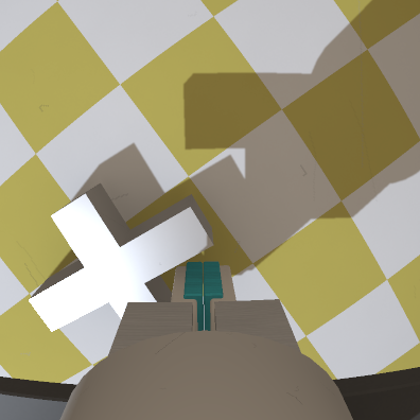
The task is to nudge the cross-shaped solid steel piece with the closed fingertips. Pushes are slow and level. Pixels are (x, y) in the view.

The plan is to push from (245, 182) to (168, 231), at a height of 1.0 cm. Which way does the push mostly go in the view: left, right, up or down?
left

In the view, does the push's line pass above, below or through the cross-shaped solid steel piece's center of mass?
Through it

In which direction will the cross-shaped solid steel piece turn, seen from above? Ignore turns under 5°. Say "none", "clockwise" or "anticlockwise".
none
